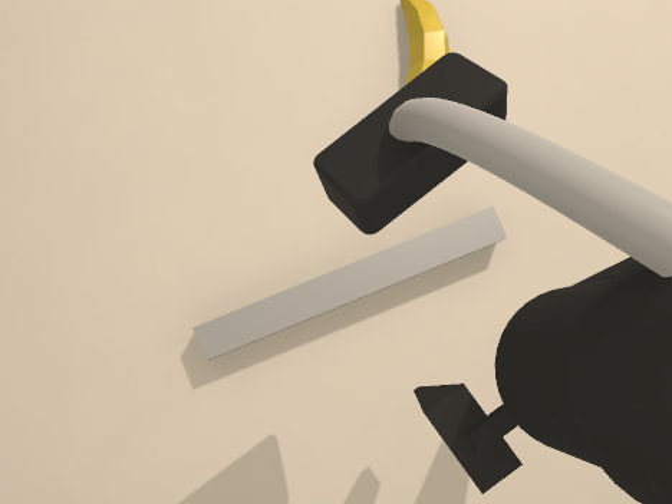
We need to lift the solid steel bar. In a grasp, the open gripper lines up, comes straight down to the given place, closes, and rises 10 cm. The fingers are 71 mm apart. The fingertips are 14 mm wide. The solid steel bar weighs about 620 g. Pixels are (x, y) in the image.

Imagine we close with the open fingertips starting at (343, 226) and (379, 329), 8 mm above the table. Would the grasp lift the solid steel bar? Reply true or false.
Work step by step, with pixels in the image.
Way in: clear.
The fingers overlap it by 9 mm from their tips.
Width at the pads: 22 mm
Once gripped, the pads press on it head-on.
Weight: about 620 g
Center of mass: (349, 284), 9 mm horizontally from the middle of where it's gripped
The pads can hold that.
Answer: true
